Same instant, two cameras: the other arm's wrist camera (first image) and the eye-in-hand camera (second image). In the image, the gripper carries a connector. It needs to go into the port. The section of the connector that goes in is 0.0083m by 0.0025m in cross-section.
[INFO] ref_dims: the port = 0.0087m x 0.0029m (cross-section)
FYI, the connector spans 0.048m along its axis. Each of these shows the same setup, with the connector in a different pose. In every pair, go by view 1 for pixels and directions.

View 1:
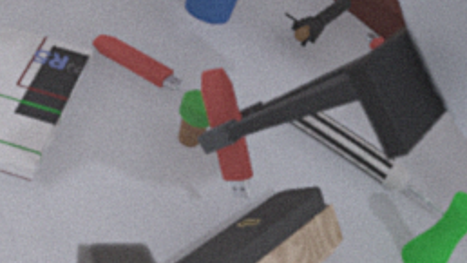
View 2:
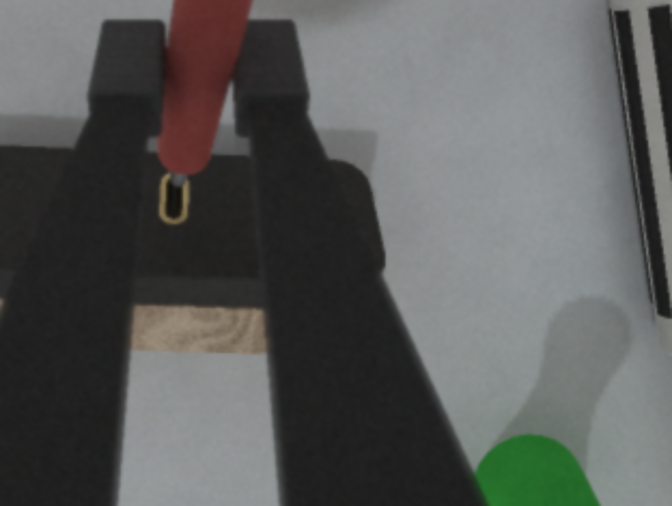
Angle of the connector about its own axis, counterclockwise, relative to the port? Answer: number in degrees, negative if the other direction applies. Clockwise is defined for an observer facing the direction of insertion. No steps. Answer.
6

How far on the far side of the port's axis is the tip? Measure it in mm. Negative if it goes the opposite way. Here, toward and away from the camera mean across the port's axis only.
-1.1

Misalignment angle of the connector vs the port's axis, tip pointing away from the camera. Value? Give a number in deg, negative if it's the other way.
3

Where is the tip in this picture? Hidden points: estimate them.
(242, 196)

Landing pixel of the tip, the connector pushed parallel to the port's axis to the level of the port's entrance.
(251, 222)

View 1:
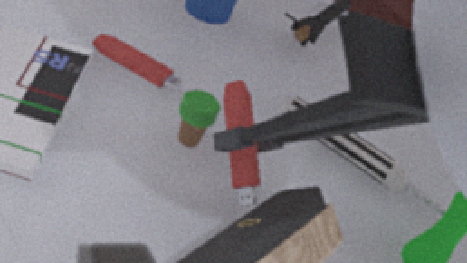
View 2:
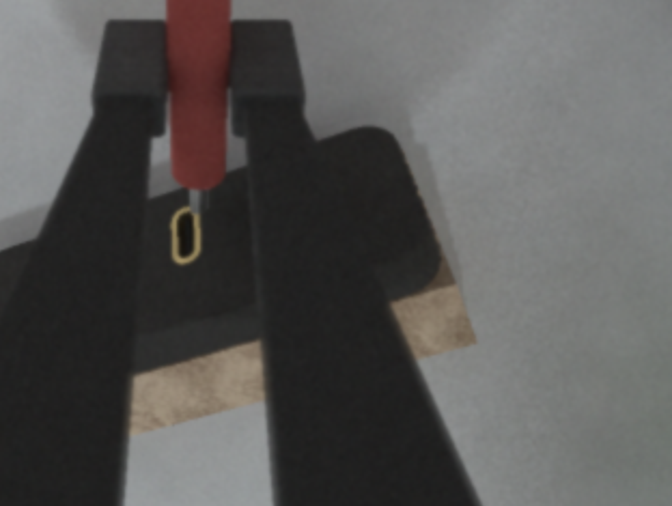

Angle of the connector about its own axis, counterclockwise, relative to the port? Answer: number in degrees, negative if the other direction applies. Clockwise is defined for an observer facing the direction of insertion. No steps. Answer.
-2

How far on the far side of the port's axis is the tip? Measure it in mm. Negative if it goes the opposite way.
4.4

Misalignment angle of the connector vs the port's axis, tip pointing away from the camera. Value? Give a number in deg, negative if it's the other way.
-18

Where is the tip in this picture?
(248, 205)

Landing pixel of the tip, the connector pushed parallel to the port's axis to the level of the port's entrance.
(252, 218)

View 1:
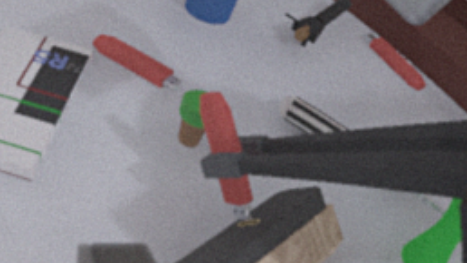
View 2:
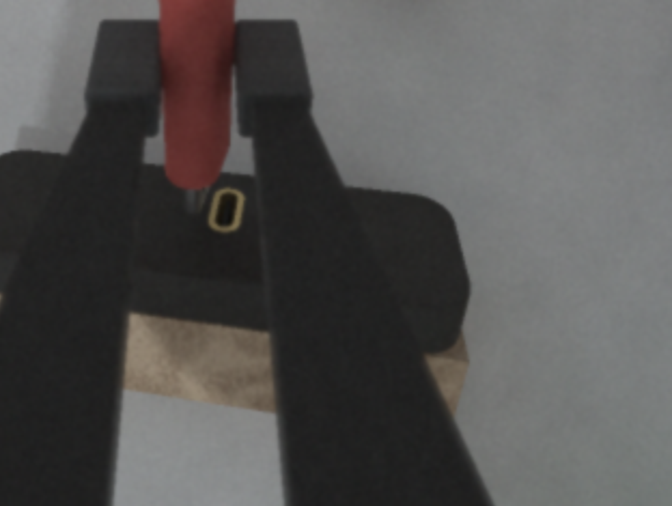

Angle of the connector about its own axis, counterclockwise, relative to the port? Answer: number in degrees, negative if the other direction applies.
-7

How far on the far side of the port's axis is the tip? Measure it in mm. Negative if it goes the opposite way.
-4.2

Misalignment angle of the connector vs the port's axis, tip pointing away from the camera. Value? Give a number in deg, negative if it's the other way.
7

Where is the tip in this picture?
(243, 218)

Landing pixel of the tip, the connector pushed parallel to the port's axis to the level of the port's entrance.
(246, 227)
